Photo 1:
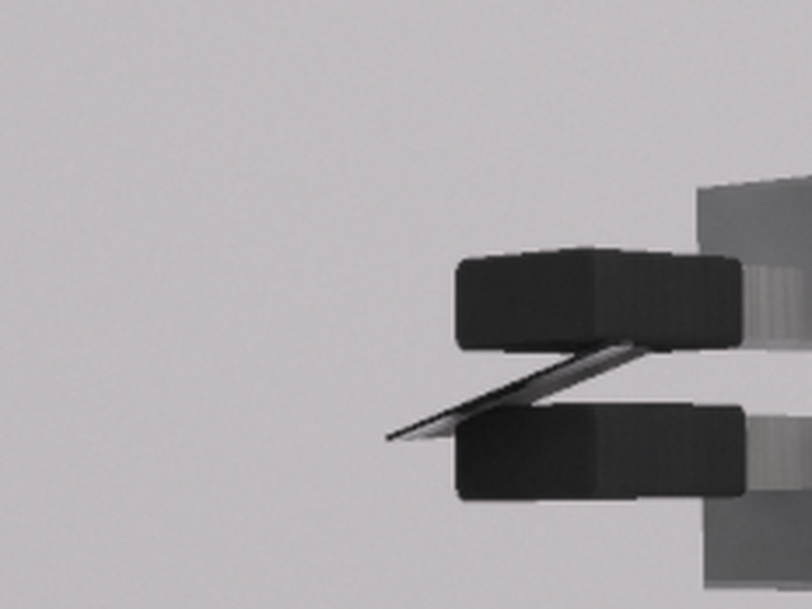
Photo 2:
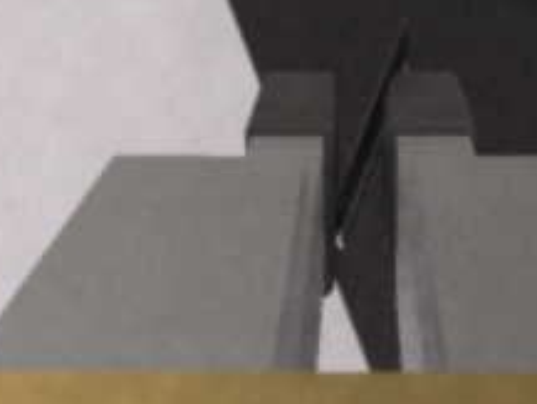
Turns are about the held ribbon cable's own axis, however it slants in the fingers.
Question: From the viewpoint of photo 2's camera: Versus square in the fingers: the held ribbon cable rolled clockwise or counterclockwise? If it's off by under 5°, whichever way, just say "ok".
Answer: clockwise

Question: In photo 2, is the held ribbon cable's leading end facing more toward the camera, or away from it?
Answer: away

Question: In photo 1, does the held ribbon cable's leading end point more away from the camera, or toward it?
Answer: toward

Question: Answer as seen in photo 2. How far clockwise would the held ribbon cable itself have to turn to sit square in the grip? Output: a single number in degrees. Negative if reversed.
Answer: -20.8

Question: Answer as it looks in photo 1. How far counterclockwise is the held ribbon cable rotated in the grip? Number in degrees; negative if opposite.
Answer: 20.8

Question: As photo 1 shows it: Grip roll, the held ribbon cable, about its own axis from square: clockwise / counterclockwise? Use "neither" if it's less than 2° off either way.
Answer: counterclockwise
